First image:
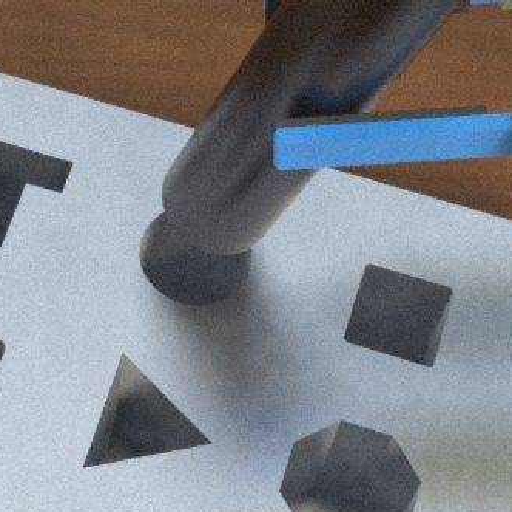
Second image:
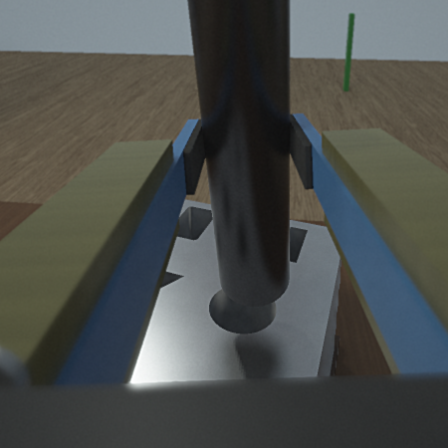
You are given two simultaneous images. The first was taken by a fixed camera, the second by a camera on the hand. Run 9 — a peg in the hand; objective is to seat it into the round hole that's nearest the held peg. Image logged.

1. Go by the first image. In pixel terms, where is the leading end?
(217, 201)
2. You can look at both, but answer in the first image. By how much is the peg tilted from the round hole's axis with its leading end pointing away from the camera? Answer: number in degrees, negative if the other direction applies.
1
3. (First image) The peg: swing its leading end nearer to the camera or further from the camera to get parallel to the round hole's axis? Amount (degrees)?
1° nearer
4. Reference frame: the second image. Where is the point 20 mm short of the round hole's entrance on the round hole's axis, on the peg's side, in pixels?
(243, 268)
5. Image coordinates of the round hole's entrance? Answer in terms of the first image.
(195, 254)
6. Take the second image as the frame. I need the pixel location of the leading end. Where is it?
(254, 274)
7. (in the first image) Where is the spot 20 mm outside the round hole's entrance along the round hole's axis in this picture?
(202, 216)
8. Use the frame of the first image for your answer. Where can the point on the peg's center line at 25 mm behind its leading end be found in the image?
(250, 156)
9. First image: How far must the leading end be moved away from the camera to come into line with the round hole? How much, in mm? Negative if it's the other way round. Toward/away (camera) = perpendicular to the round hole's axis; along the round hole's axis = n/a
-5.3
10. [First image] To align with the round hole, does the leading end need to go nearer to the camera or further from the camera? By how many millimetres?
5.3 mm nearer
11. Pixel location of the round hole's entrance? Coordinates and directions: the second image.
(242, 307)
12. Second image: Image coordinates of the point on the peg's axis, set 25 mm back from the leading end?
(251, 231)
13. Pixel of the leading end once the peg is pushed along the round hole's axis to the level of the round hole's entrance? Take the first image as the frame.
(210, 238)
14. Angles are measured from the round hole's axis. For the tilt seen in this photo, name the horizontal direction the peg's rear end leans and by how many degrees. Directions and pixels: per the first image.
Right, 14°
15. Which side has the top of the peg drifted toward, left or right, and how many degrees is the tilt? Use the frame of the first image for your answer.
Right, 14°
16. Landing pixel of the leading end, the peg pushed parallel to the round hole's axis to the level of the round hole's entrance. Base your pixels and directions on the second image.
(253, 314)
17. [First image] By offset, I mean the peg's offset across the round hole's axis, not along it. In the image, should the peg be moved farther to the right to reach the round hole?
No
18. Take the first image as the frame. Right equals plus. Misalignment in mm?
3.0 mm
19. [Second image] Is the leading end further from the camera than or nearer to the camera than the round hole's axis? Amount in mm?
3.8 mm nearer
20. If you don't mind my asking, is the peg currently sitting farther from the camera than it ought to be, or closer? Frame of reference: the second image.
closer
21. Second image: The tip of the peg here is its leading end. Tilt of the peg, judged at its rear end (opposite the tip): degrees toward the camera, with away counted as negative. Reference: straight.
14°
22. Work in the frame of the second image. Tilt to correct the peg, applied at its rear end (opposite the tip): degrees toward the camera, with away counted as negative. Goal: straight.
-14°
